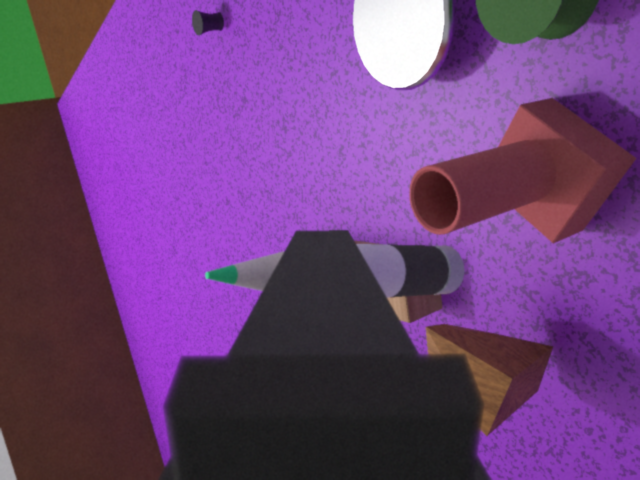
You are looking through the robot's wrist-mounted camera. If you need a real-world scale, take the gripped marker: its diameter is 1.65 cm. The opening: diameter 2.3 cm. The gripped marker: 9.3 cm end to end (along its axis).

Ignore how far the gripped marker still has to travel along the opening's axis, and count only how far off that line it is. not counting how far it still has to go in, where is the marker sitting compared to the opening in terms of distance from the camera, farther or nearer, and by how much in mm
nearer, 14 mm
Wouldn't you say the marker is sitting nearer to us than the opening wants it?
Yes
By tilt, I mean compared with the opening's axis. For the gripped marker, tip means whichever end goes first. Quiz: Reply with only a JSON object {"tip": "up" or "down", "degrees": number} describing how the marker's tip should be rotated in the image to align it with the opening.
{"tip": "up", "degrees": 14}
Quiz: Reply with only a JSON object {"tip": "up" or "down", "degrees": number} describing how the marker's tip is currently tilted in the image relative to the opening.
{"tip": "down", "degrees": 14}
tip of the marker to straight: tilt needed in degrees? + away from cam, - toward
-10°
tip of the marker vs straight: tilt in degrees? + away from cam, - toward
+10°
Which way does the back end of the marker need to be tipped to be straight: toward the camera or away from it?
The back end needs to be tipped away from the camera.
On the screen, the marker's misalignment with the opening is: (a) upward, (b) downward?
(b) downward
